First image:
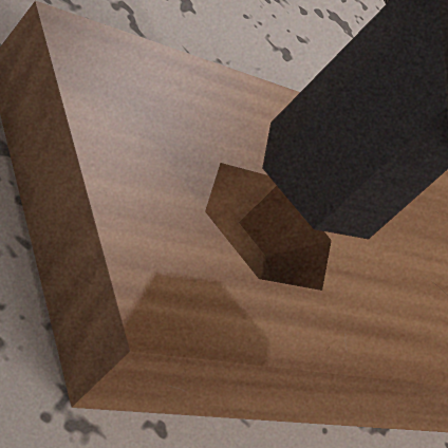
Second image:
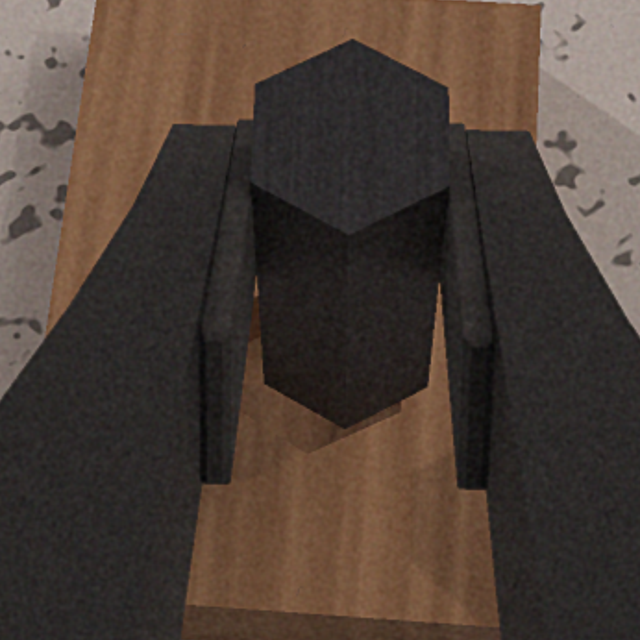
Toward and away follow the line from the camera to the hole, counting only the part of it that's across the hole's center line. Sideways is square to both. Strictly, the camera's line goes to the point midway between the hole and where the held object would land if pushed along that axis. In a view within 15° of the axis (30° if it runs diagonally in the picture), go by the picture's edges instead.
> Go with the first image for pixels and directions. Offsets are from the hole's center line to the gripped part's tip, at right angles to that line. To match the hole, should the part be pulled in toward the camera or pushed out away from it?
Pushed out
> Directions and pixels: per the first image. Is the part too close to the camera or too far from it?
Too close
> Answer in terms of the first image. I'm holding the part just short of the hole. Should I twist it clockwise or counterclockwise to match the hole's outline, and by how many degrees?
Clockwise, 3 degrees.
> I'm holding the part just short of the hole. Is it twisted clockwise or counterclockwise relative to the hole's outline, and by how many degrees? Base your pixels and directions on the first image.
Counterclockwise, 3 degrees.
